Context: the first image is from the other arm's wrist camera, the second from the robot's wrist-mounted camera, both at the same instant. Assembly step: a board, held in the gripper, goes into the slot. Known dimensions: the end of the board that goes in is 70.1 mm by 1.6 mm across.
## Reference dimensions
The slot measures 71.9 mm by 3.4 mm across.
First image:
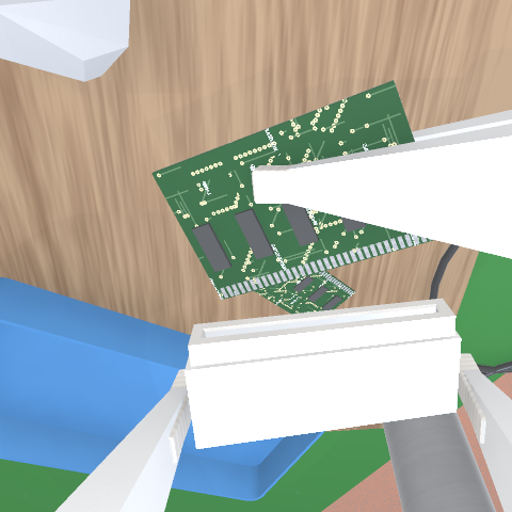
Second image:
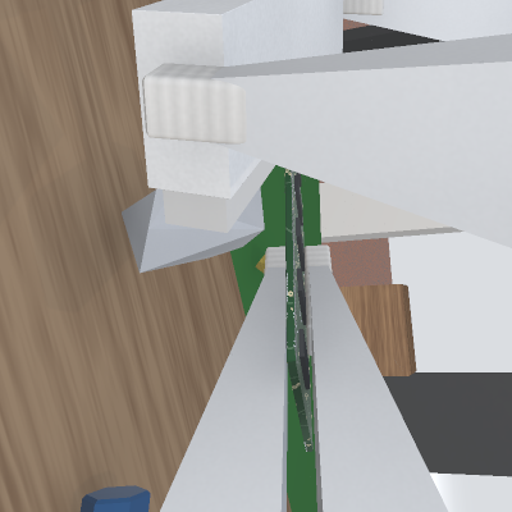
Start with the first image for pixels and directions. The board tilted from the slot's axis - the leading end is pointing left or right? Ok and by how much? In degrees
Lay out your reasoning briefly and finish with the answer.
Leading end at (327, 269)
30 mm back along its center line: (285, 176)
If it were straight, that would be at (323, 167)
The difference has a component of 38.6 px left
At about 3.75 px/mm, that's 38.6 / 3.75 = 10.3 mm
Its tail end leans asin(10.3 / 30) = 20° that way, so its leading end points right
=> Right, 20°
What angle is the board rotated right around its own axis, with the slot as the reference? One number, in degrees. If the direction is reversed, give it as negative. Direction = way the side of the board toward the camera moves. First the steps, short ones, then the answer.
Across its leading end, its midline runs from (226, 297) to (441, 237)
Matched to the slot, that would run from (218, 316) to (433, 222)
So it's rolled about 17° left
=> -17
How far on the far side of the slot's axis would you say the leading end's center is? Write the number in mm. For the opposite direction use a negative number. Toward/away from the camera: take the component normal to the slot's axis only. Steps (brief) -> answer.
The first image: leading end at (327, 269), slot at (325, 320)
The second image: leading end at (288, 204), slot at (276, 129)
Let g be the gap along the axis, d the offset away from the first image's camera, and s the offset to the right in the first image
s ≈ 1.1 mm
In the first image it looks 14.0 mm out along the axis: 0.84 g + 0.54 d = 14.0
In the second image it looks 2.5 mm across the axis (right is positive): -0.97 d - 0.22 s = 2.5
Solving: g = 18.5 mm, d = -2.8 mm
=> -2.8
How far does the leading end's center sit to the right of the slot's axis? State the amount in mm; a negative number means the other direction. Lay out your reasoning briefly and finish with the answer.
Leading end at (327, 269), slot at (325, 320)
Gap along the axis ≈ 18.3 mm
Pushed straight in, it lands at (329, 325)
Its miss has a component of 3.6 px right
Scale that way ≈ 3.31 px/mm
Offset = 3.6 / 3.31 = 1.1 mm
=> +1.1
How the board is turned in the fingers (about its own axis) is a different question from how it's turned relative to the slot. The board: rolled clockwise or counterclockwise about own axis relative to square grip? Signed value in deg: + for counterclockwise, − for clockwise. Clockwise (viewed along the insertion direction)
-1
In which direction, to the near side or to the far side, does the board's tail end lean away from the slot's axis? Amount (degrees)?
Near side, 1°
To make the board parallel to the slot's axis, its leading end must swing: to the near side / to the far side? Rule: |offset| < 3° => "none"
none
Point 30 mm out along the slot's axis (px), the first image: (321, 228)
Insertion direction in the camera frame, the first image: [0.03, 0.96, 0.29]
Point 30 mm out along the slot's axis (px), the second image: (278, 243)
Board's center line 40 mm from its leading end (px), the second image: (302, 297)
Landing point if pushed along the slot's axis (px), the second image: (287, 132)
